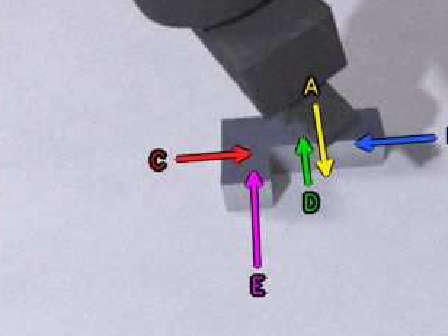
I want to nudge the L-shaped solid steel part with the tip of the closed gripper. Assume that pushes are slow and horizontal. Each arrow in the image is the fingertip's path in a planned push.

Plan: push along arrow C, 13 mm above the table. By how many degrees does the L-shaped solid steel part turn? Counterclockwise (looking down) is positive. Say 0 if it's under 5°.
0
